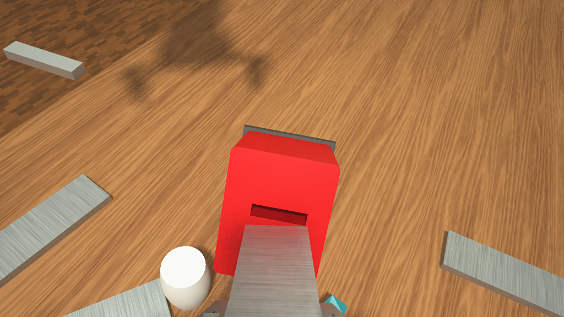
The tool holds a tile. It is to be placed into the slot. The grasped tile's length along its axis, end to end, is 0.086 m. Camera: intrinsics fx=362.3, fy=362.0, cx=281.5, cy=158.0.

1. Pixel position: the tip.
[276, 231]
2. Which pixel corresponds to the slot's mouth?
[278, 214]
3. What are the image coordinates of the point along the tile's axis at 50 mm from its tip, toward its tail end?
[274, 294]
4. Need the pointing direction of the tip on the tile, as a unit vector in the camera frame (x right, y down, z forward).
[0.00, -0.27, 0.96]
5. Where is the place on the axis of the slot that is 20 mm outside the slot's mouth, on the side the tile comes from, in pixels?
[276, 230]
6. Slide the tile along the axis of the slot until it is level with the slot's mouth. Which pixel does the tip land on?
[278, 216]
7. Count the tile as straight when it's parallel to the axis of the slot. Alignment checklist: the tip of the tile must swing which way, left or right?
right
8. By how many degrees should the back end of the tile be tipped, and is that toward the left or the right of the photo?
3°, toward the left.
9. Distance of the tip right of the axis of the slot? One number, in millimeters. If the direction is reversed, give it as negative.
0
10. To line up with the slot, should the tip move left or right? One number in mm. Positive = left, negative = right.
0
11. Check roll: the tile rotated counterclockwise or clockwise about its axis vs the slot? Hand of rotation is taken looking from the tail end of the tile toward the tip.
Counterclockwise
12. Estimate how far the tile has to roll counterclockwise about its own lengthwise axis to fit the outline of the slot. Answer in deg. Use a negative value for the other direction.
-8
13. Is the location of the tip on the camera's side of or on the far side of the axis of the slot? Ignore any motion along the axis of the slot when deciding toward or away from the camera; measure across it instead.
Far side
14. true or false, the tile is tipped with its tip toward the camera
true
